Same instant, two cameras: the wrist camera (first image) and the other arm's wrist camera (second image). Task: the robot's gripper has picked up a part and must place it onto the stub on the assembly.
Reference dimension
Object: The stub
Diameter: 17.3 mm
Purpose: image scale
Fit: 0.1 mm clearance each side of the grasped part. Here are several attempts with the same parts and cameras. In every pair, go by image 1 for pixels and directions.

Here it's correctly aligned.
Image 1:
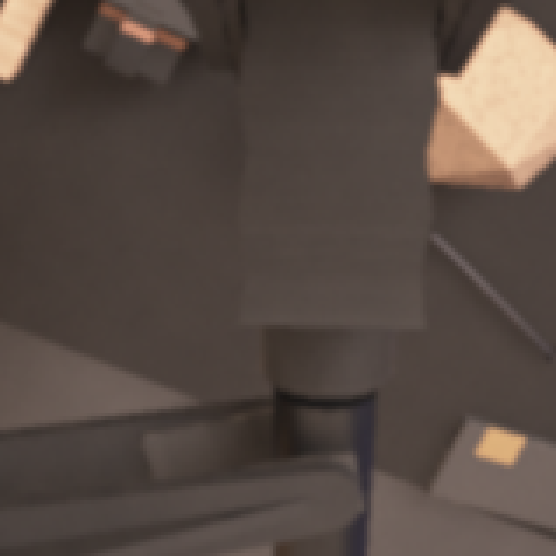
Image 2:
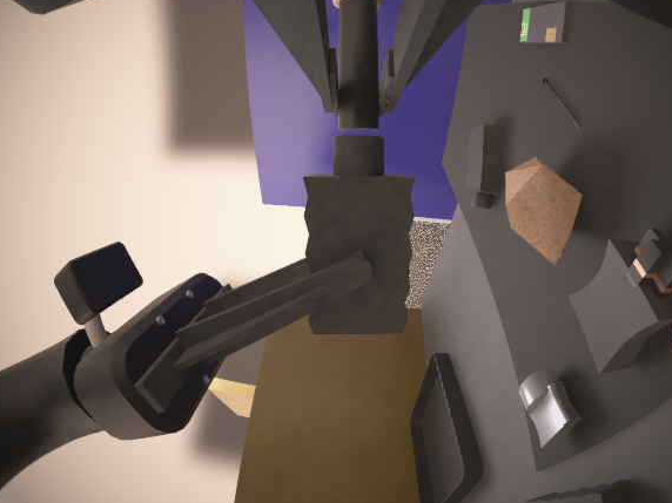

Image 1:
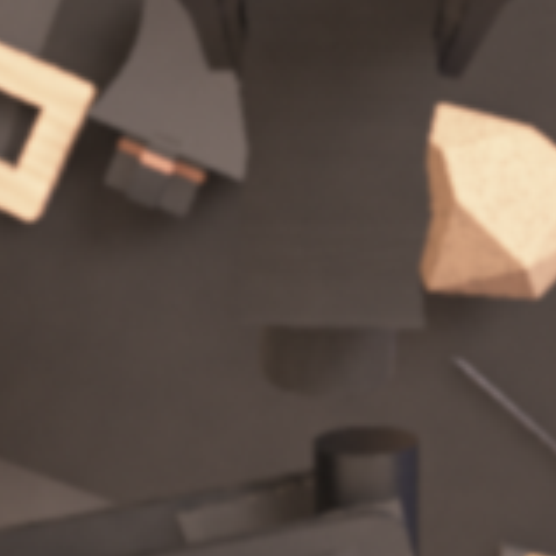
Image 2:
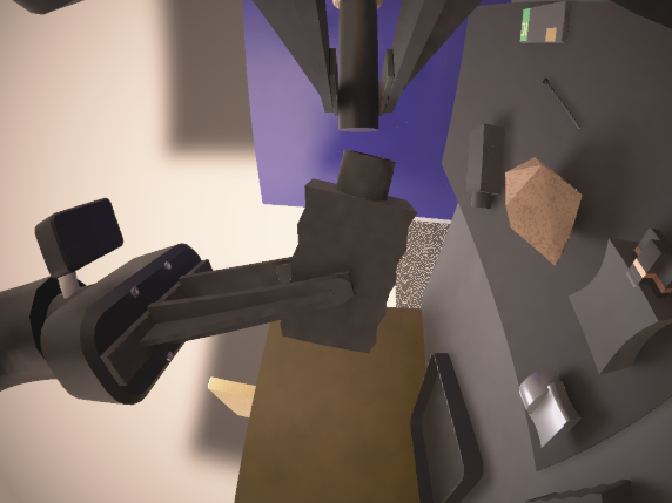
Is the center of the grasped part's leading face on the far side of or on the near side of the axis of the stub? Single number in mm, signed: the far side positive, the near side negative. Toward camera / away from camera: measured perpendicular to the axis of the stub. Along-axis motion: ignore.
4

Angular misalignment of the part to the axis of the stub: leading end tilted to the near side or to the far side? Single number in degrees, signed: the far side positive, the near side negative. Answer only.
13.0
